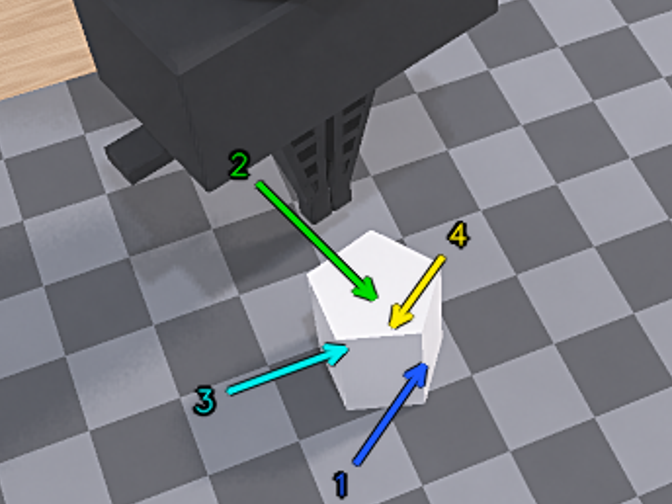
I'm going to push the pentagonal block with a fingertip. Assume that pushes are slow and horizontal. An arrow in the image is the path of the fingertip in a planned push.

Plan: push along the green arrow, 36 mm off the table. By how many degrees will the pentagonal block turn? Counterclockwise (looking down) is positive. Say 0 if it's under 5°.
0
